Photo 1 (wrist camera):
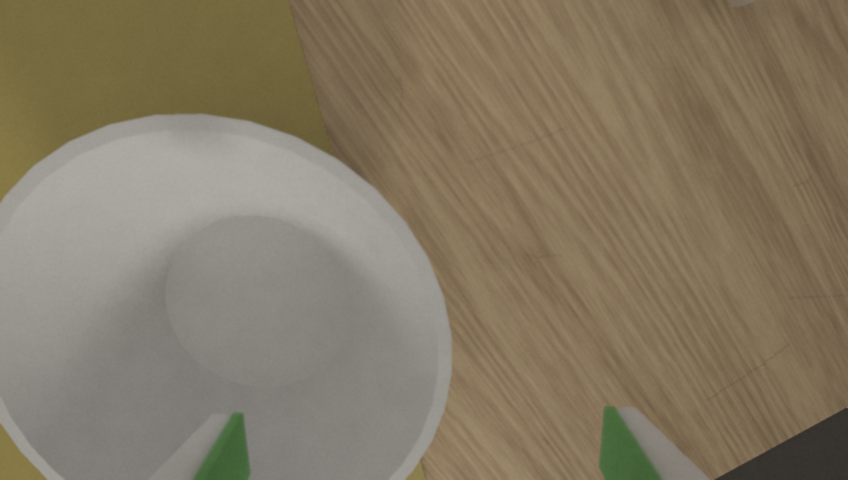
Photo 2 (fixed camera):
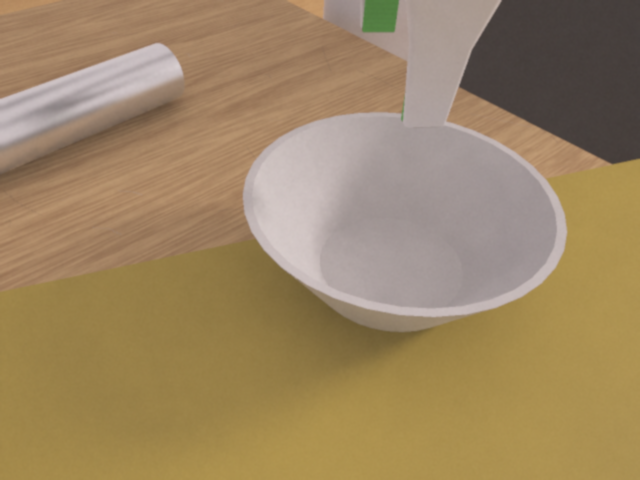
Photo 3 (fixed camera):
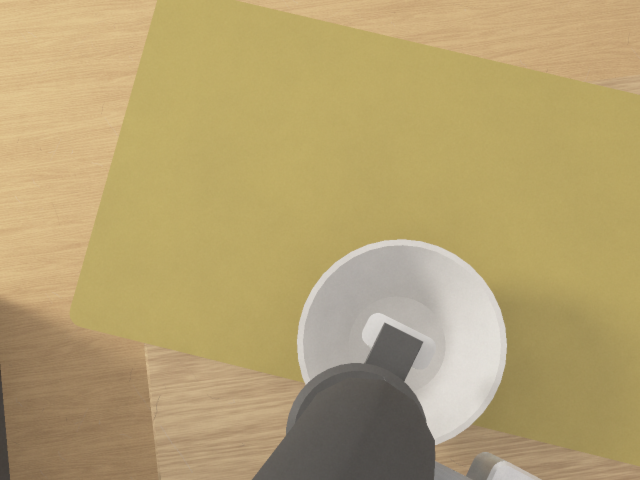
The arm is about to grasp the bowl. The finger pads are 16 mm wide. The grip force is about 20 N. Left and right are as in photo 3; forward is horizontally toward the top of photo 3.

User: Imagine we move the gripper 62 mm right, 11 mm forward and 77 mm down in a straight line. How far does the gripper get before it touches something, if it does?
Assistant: About 67 mm
